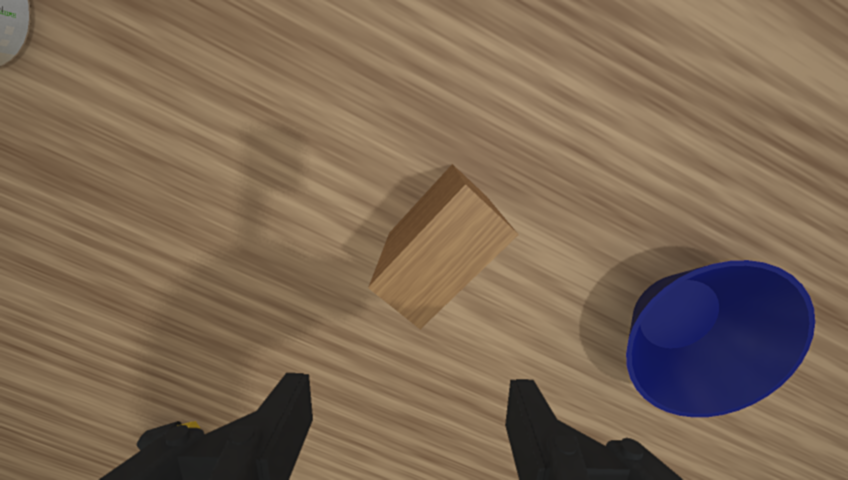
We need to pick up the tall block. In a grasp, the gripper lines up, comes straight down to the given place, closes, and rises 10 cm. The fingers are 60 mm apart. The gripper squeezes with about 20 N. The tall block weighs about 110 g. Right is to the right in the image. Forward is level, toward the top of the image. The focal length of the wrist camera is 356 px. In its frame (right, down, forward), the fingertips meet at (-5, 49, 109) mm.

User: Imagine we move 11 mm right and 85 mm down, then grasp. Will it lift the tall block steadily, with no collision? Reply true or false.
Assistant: false
